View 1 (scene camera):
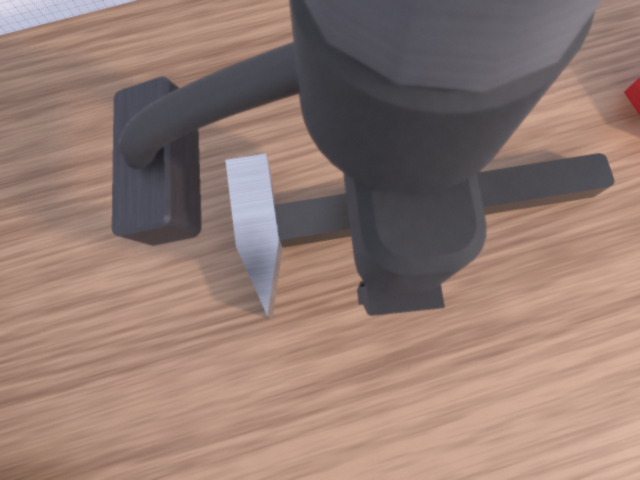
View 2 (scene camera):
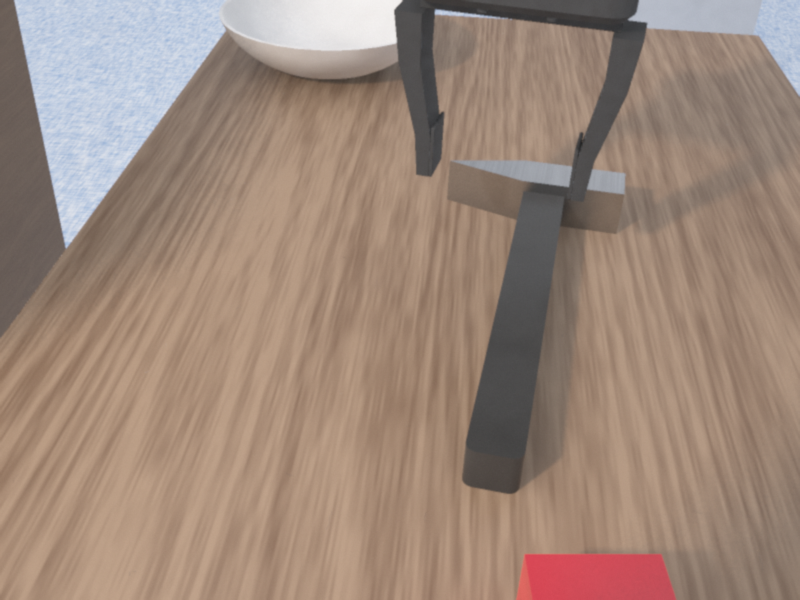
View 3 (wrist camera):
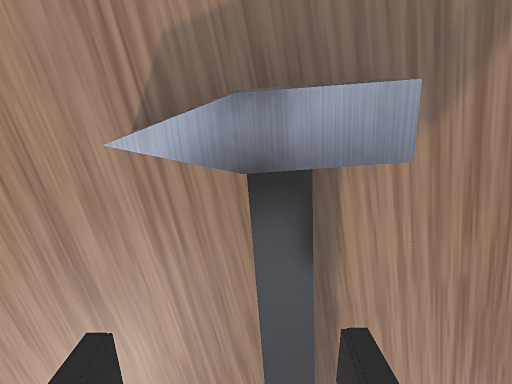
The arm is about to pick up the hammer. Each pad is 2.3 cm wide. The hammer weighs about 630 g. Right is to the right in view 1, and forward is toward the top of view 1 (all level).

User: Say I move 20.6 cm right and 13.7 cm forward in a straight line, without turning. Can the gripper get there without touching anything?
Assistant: Yes.
